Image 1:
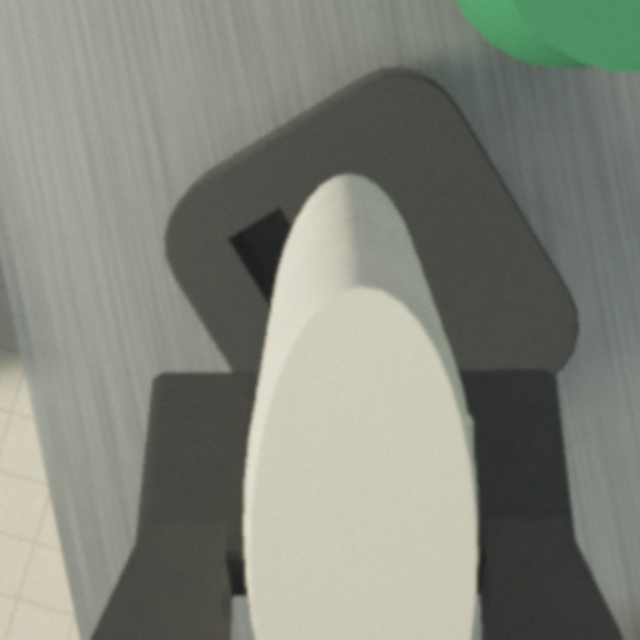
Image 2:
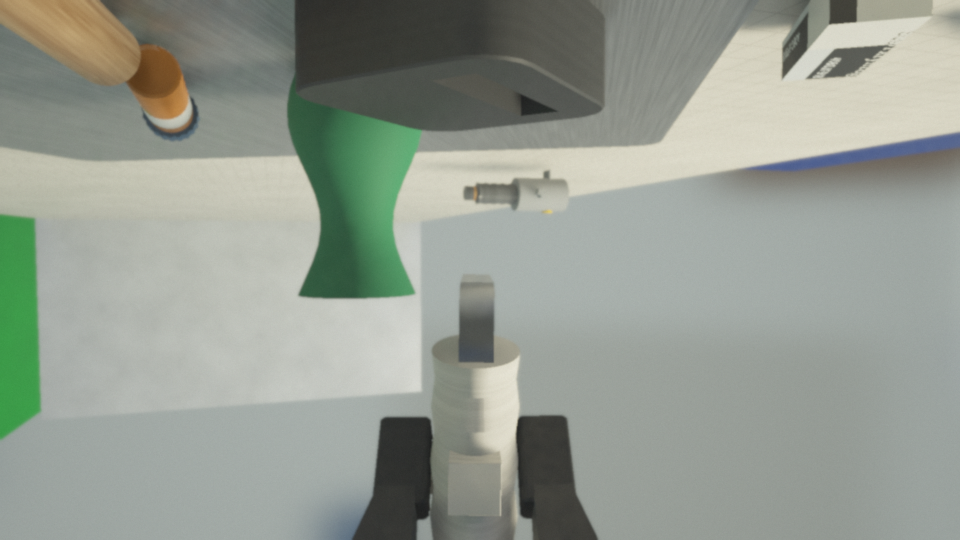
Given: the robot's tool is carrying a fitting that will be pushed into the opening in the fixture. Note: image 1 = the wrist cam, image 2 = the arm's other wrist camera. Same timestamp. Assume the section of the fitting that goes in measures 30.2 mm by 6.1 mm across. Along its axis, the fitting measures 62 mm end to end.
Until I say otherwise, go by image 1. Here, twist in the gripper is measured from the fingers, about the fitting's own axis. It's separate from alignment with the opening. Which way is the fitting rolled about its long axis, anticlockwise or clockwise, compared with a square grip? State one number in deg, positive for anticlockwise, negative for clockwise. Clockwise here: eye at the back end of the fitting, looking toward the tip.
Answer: 0.0

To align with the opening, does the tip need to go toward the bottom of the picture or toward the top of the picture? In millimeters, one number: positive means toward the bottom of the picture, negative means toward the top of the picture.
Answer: 6.5

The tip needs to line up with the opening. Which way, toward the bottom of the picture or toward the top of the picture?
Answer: down

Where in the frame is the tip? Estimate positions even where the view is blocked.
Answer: (348, 335)

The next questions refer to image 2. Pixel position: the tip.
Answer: (476, 277)

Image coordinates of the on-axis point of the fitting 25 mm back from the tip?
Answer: (474, 404)

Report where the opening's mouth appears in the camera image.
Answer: (501, 97)

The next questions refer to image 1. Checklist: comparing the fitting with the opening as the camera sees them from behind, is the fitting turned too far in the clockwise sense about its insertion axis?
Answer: Yes

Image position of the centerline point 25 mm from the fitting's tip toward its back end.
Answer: (352, 400)

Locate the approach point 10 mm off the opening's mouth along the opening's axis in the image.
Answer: (313, 340)

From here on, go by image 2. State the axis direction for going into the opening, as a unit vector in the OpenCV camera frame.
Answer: [0.00, -1.00, -0.04]

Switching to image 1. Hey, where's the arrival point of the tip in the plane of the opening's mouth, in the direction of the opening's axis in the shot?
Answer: (347, 276)

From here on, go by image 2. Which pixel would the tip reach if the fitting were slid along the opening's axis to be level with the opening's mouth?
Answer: (476, 105)

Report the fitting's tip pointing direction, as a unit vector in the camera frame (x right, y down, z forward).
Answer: [0.01, -1.00, -0.04]

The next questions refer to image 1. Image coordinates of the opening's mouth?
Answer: (315, 322)

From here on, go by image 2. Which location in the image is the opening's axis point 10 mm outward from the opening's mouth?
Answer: (501, 152)

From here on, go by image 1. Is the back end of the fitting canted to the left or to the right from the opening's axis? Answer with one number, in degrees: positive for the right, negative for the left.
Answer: 0.9

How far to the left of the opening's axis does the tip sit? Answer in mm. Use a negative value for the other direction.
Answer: -4.6

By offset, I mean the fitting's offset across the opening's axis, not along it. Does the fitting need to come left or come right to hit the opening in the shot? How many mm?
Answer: Left, 4.6 mm
